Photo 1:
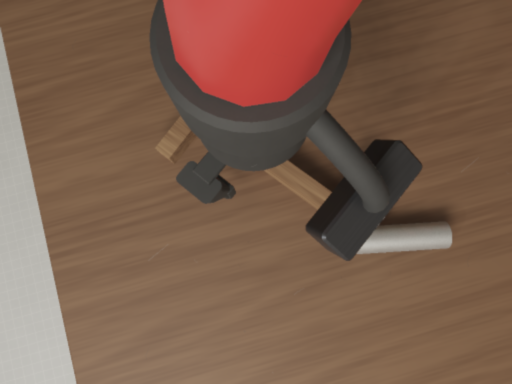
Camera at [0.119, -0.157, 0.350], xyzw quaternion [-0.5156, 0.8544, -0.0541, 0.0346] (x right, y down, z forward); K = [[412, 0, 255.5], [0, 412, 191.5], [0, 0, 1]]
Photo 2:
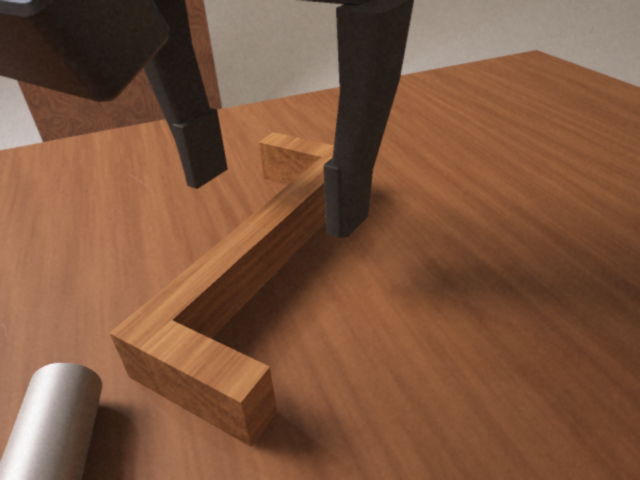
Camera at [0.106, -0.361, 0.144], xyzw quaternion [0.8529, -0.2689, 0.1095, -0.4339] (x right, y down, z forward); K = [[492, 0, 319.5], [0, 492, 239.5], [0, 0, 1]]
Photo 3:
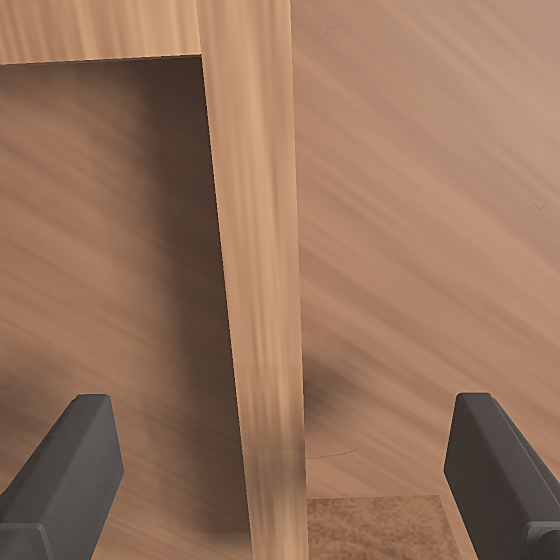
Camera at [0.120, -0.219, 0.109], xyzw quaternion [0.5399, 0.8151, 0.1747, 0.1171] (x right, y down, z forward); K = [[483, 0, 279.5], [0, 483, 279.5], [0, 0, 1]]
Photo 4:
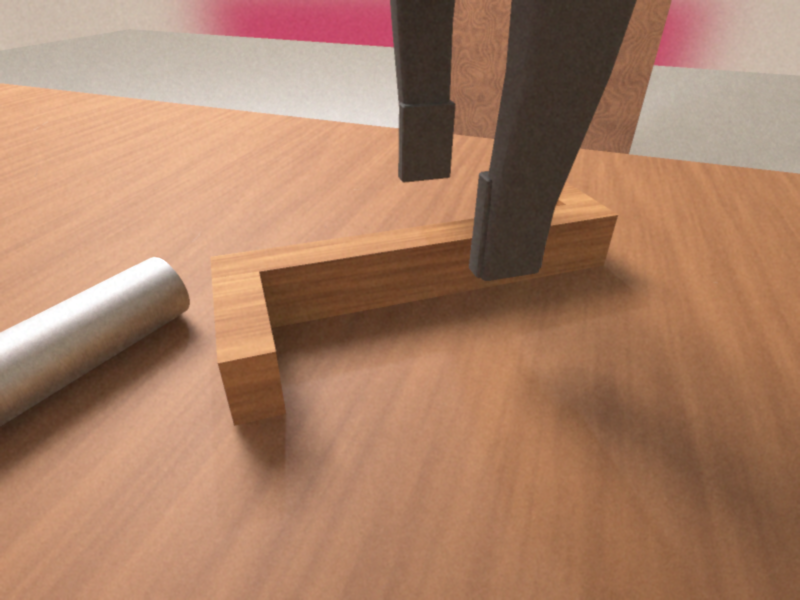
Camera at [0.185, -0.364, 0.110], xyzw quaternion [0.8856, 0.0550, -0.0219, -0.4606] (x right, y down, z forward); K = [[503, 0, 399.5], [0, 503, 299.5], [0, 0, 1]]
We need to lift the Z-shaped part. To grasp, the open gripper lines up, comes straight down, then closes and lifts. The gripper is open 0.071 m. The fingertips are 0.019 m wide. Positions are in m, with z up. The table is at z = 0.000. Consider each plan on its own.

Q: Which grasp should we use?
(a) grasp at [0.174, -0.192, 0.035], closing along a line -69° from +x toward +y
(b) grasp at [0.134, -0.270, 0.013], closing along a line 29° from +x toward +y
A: (b)
